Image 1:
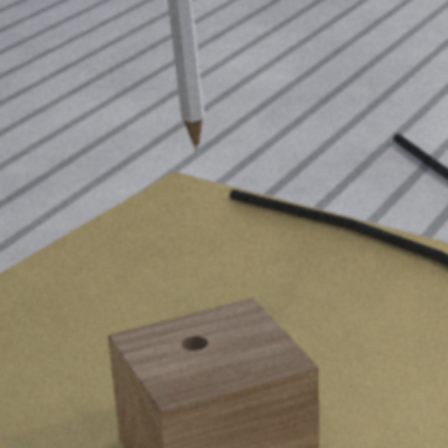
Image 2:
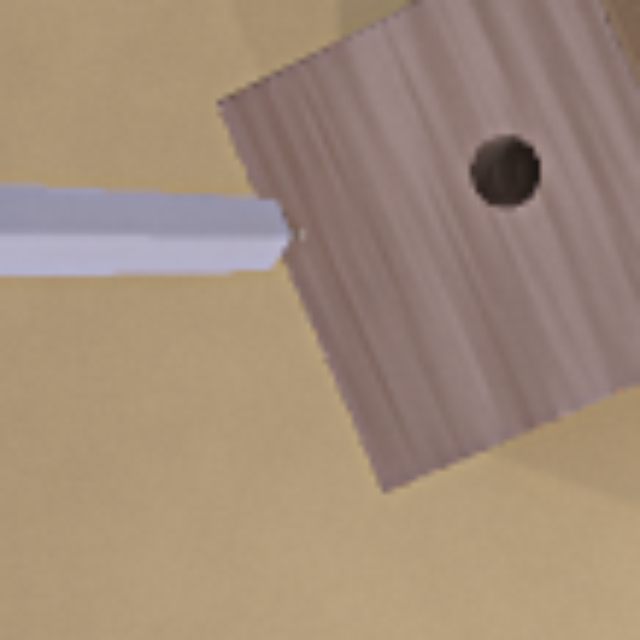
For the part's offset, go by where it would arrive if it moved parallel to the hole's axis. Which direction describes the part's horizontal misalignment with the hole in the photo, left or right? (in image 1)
Right
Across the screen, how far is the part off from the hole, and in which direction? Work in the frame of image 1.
5 mm to the right
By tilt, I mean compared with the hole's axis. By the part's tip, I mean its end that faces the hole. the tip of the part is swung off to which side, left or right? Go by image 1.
right
